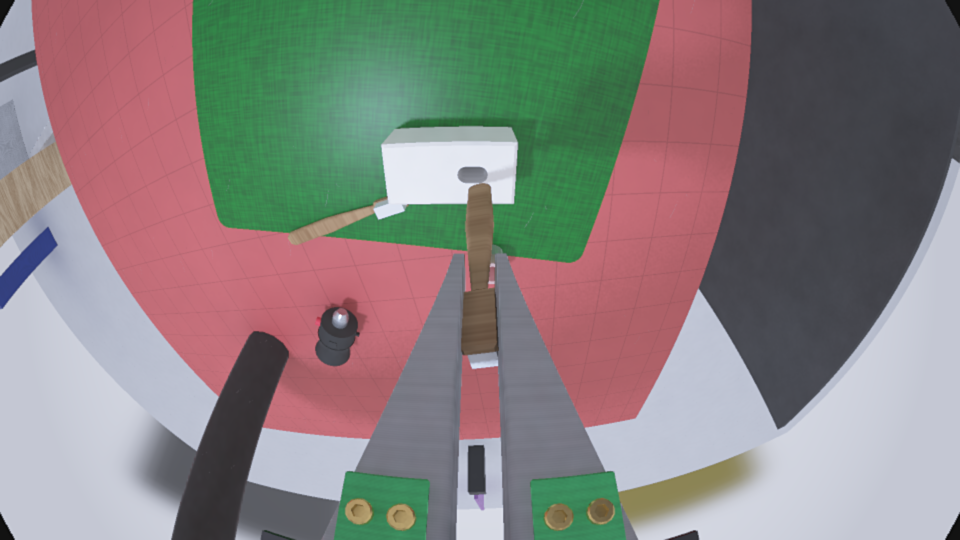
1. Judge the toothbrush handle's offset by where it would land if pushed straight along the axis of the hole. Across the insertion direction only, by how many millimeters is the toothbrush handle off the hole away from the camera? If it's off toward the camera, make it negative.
+3.7 mm

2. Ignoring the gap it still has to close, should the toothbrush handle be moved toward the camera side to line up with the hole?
Yes

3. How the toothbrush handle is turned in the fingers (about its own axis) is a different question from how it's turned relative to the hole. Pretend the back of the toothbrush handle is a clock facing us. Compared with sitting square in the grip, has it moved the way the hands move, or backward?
It has moved backward, 11°.

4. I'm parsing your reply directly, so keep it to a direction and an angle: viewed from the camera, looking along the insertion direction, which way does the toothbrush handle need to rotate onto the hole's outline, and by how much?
clockwise 12°

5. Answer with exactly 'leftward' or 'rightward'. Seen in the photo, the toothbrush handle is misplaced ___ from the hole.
rightward
